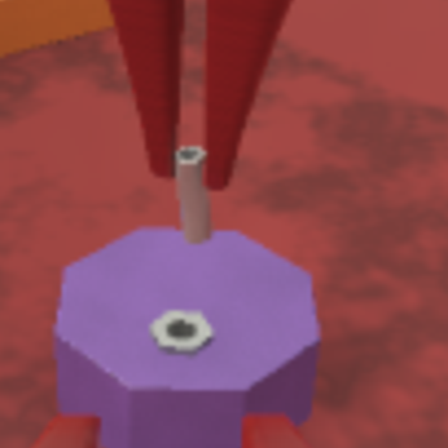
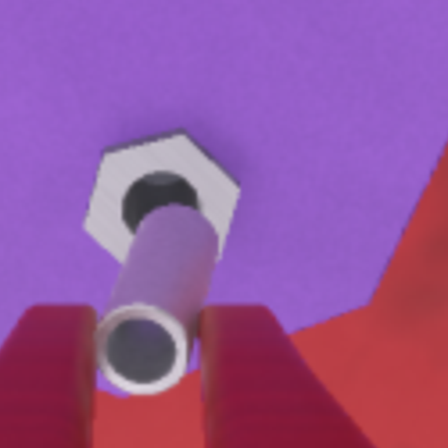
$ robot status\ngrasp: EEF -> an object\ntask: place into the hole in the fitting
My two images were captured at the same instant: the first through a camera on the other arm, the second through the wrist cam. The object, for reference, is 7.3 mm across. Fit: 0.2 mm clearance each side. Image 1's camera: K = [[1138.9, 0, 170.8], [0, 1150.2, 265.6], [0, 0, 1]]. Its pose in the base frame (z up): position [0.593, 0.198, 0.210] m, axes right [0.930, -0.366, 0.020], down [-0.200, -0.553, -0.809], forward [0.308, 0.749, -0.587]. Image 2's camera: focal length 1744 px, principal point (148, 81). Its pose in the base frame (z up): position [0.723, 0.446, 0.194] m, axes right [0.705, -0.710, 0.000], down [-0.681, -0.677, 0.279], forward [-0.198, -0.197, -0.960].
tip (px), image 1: (198, 235)
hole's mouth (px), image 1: (181, 329)
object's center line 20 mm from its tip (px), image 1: (190, 161)
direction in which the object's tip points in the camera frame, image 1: [0.10, 0.84, 0.53]
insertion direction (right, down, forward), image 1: [-0.02, 0.81, 0.59]
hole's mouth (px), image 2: (161, 208)
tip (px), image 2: (176, 244)
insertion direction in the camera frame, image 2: [0.00, -0.28, 0.96]
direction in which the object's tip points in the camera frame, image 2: [0.14, -0.27, 0.95]
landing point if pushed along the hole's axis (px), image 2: (172, 152)
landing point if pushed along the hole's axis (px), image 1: (194, 316)

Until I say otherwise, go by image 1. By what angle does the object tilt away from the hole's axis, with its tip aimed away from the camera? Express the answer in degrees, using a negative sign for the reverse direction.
-3.3

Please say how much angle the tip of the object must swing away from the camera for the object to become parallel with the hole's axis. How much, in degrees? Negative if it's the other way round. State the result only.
3.3

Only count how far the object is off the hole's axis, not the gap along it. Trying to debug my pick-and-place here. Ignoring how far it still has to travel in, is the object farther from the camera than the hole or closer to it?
Farther

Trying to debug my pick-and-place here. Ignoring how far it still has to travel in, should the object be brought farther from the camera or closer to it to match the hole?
Closer

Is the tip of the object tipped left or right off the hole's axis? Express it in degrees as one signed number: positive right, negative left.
7.1

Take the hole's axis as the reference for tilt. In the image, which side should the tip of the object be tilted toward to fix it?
Left

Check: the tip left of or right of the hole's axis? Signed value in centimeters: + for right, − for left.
0.32

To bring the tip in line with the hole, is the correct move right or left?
left

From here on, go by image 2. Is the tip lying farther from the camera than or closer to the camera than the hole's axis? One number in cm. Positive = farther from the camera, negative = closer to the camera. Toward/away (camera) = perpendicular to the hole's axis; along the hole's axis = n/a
-0.59

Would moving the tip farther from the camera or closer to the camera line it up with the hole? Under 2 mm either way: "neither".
farther
